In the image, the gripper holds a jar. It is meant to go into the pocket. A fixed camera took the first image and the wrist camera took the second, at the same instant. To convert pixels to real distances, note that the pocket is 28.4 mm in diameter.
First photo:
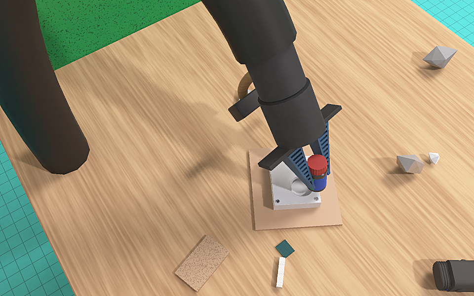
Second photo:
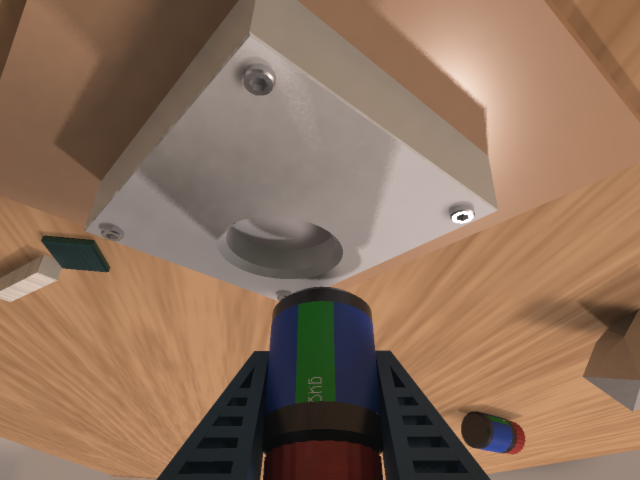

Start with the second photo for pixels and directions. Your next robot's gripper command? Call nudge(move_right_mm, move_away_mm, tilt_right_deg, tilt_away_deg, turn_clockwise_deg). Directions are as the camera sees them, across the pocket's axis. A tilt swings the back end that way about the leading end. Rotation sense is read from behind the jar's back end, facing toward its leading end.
nudge(-12.2, -14.7, -2, 10, 0)
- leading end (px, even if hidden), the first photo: (316, 184)
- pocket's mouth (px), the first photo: (301, 186)
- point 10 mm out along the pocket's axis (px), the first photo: (302, 182)
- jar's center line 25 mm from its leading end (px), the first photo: (316, 173)
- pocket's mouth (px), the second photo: (280, 251)
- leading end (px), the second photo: (322, 311)
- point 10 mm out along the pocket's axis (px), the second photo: (276, 286)
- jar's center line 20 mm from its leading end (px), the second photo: (322, 380)
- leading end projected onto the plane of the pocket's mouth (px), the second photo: (323, 279)
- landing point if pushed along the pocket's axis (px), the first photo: (315, 188)
